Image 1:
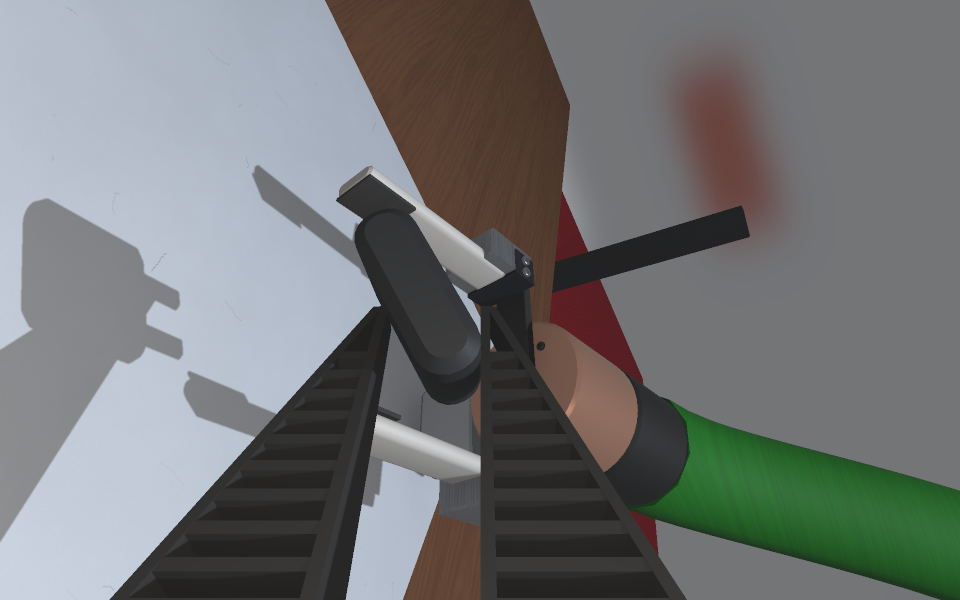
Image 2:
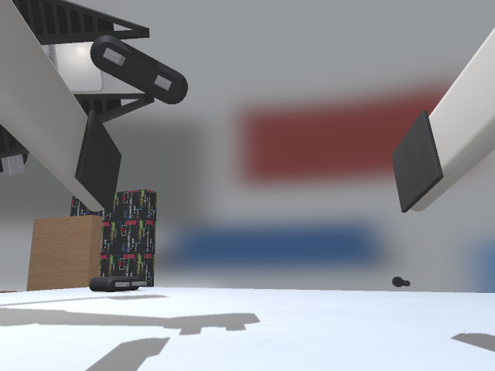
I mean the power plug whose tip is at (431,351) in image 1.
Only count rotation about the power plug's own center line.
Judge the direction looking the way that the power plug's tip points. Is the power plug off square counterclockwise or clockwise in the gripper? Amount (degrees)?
29 degrees counterclockwise
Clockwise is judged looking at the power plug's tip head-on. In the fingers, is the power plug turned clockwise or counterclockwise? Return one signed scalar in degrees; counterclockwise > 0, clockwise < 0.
-29
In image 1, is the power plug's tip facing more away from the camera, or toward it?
away
